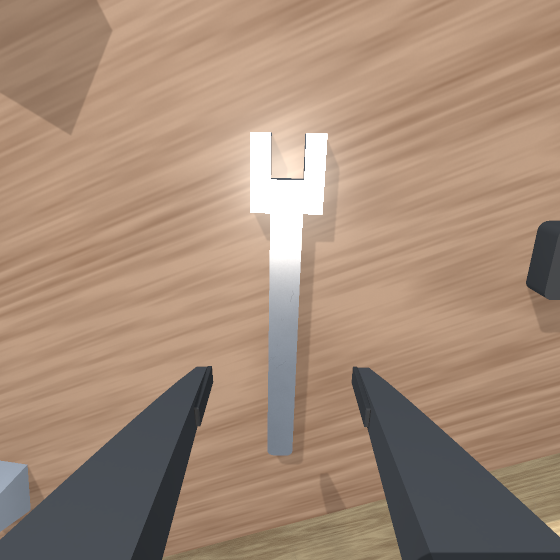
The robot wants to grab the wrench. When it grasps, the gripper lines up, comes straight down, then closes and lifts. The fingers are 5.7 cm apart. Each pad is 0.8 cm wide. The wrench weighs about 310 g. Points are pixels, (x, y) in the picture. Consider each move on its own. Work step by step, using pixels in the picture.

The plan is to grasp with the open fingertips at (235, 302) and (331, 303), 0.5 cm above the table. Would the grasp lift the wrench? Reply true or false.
Way in: clear.
The fingers overlap it by 0.5 cm from their tips.
Width at the pads: 1.6 cm
Once gripped, the pads press on it head-on.
Weight: about 310 g
Center of mass: (283, 303), 0.0 cm horizontally from the middle of where it's gripped
The pads can hold that.
Answer: true

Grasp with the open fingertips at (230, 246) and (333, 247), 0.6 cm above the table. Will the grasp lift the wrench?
Way in: clear.
The fingers overlap it by 0.4 cm from their tips.
Width at the pads: 1.6 cm
Once gripped, the pads press on it head-on.
Weight: about 310 g
Center of mass: (283, 303), 3.4 cm horizontally from the middle of where it's gripped
The pads can hold that.
Answer: Yes.
